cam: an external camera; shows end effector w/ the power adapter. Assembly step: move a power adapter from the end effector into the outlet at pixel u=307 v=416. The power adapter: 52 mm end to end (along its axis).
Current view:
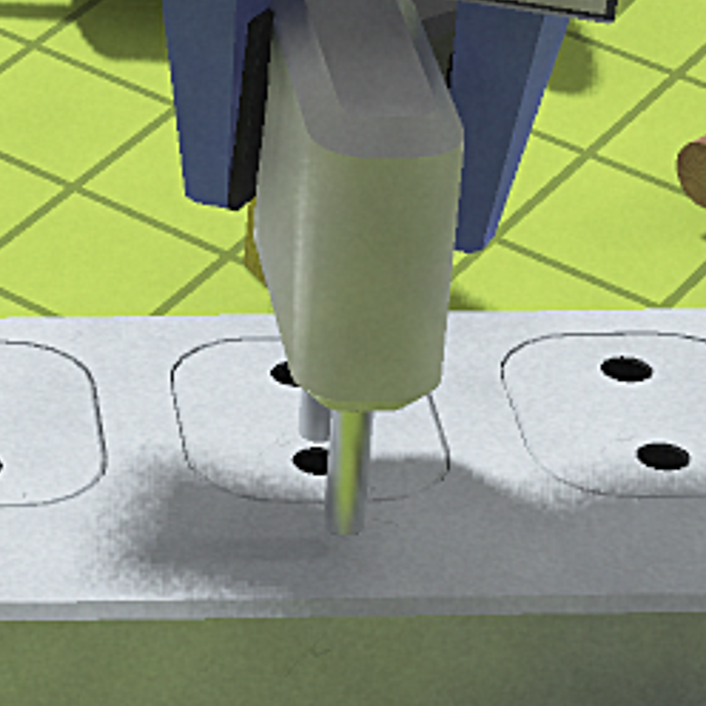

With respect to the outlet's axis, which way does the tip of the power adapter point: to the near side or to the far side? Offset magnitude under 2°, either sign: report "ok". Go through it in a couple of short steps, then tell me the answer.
If it were straight, the power adapter would be seen about 58° from end-on
It's seen about 58° from end-on
Its back end leans 58 - 58 = 0°
Final answer: ok
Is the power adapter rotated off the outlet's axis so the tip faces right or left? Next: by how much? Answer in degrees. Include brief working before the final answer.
Tip at (330, 480)
50 mm back along its center line: (363, 54)
If it were straight, that would be at (363, 54)
The difference has a component of 0.0 px right
At about 10.14 px/mm, that's 0.0 / 10.14 = 0.0 mm
Its back end leans asin(0.0 / 50) = 0° that way
Final answer: 0°
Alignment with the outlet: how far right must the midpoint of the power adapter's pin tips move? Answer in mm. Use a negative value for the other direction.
-2.9
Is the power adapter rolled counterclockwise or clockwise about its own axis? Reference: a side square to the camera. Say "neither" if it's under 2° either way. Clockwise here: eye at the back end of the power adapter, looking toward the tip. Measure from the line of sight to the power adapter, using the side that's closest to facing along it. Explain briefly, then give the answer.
Across its tip, its midline runs from (310, 481) to (349, 480)
Square to the camera, that would run from (310, 479) to (349, 482)
So it's rolled about 11° counterclockwise
Final answer: counterclockwise
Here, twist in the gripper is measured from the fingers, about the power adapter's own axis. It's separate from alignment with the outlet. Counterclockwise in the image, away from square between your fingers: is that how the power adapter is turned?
Yes
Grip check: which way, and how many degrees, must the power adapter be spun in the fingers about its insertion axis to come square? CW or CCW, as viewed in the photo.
CW 24°
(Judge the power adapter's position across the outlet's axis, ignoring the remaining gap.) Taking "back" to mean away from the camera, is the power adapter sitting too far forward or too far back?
too far forward
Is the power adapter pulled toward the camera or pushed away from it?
pulled
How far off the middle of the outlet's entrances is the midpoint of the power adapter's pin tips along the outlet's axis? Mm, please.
2.5 mm
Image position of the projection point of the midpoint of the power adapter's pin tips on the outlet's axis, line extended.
(309, 397)
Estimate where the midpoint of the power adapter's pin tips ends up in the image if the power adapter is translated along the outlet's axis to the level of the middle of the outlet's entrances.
(328, 500)
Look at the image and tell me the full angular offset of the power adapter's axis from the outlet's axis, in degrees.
0
